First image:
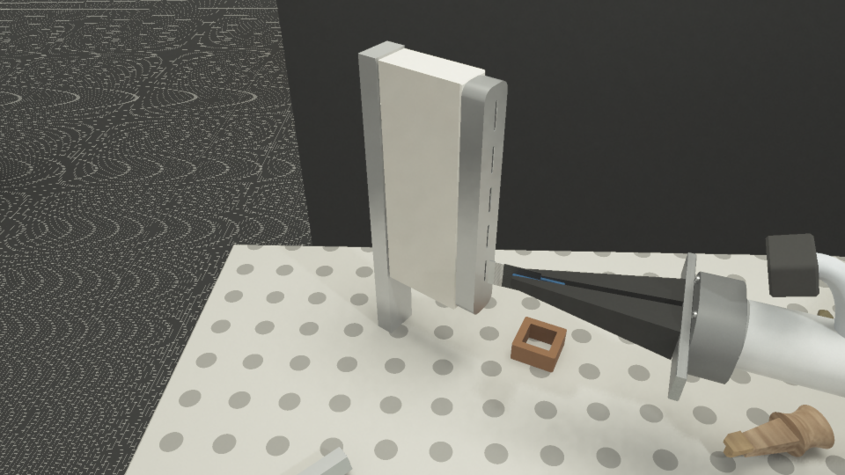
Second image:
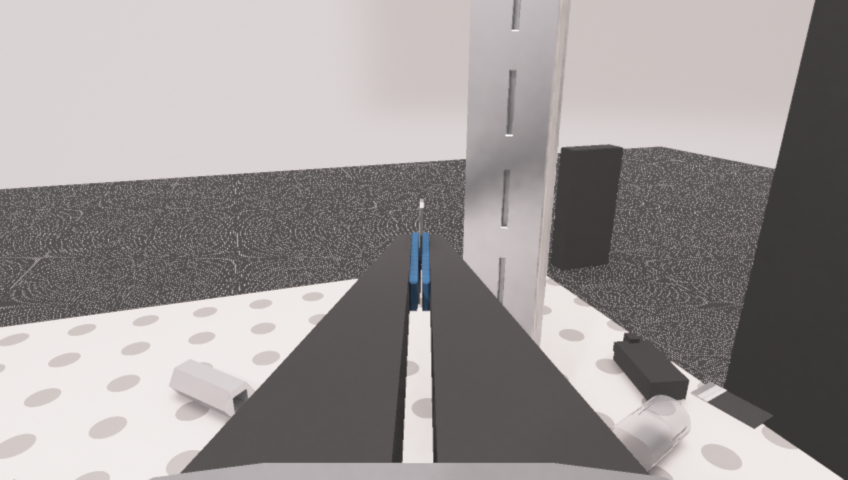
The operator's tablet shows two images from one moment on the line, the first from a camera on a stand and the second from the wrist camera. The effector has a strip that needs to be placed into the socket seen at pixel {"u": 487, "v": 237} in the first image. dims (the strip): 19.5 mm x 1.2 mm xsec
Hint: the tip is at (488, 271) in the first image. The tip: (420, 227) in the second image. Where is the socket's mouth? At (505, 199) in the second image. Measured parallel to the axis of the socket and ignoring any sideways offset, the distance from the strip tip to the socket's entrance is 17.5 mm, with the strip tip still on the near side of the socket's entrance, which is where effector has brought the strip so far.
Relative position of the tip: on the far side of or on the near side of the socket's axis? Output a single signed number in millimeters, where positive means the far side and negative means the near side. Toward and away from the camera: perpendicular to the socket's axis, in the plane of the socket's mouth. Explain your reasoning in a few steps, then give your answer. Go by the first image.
The first image: tip at (488, 271), socket at (487, 237)
The second image: tip at (420, 227), socket at (505, 199)
Let g be the gap along the axis, d the offset away from the first image's camera, and s the offset downward in the first image
s ≈ 22.0 mm
In the first image it looks 10.1 mm out along the axis: 0.91 g + 0.41 d - 0.01 s = 10.1
In the second image it looks -20.3 mm across the axis (right is positive): 0.94 d - 0.33 s = -20.3
Solving: g = 17.6 mm, d = -13.9 mm
=> -13.9
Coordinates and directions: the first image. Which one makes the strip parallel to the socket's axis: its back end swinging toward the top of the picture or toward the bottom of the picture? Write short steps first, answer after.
Tip at (488, 271)
10 mm back along its center line: (502, 275)
If it were straight, that would be at (501, 277)
The difference has a component of 2.7 px toward the top of the picture
At about 1.47 px/mm, that's 2.7 / 1.47 = 1.8 mm
Its back end leans asin(1.8 / 10) = 10° that way, so its tip points toward the bottom of the picture
=> Down
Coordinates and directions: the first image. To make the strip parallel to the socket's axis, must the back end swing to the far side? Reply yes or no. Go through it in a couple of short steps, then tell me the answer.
Tip at (488, 271)
10 mm back along its center line: (502, 275)
If it were straight, that would be at (501, 277)
The difference has a component of 1.1 px to the far side
At about 0.55 px/mm, that's 1.1 / 0.55 = 2.0 mm
Its back end leans asin(2.0 / 10) = 12° that way, so its tip points to the near side
=> No
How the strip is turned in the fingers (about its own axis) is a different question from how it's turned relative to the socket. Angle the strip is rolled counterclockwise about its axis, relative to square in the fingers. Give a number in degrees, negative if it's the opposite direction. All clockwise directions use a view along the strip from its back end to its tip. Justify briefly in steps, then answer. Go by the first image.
Across its tip, its midline runs from (487, 282) to (489, 260)
Square in the fingers, that would run from (488, 282) to (489, 260)
So it's rolled about 2° clockwise
=> -2
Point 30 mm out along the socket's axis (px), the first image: (524, 252)
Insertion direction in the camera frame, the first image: [-0.79, -0.36, 0.50]
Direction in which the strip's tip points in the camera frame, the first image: [-0.92, -0.22, 0.31]
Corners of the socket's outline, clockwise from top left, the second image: (504, 170), (509, 170), (506, 227), (501, 227)
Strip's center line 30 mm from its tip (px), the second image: (420, 262)
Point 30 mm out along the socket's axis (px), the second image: (492, 225)
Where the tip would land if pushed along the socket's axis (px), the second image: (434, 213)
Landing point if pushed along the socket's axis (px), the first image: (467, 261)
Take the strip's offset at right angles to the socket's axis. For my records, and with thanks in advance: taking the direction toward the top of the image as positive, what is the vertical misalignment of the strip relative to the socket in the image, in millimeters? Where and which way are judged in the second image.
-7.0 mm
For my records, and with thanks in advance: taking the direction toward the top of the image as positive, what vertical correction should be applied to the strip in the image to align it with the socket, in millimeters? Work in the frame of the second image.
+7.0 mm
